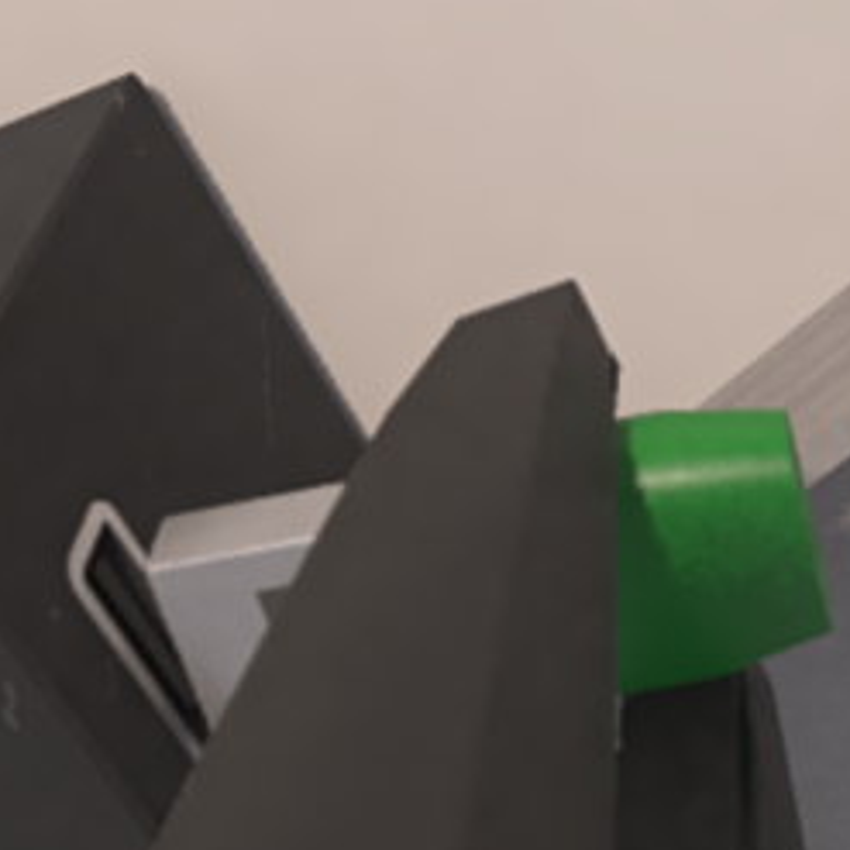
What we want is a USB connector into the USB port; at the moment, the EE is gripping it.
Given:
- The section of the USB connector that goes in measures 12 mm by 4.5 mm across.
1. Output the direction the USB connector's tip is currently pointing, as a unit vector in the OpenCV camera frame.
[-0.98, 0.19, 0.05]
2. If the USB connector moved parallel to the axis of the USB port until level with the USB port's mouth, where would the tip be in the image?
x=149, y=655
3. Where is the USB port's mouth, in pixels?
x=157, y=640
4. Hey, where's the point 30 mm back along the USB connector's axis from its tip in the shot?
x=784, y=526
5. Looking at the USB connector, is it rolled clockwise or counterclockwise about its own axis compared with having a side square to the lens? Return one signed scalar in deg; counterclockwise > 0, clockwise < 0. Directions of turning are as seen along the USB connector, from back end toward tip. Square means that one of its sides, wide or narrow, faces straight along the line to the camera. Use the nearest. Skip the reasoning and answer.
+34
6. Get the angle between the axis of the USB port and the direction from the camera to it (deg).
63 degrees
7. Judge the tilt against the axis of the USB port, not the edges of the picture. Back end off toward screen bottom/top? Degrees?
Toward screen bottom, 9°
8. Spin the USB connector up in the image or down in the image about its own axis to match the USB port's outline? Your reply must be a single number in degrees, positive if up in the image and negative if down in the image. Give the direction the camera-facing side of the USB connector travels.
0
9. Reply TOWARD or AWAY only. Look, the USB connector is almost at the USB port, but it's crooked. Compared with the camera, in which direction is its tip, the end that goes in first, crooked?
TOWARD
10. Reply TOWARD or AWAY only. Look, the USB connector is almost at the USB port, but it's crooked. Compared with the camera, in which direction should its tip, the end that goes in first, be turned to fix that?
AWAY
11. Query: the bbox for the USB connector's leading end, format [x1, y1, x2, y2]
[140, 516, 238, 761]
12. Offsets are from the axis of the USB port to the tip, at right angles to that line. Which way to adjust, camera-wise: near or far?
Far.
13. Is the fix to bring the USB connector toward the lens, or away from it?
Away from the lens, 1.4 mm.
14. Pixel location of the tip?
x=192, y=639
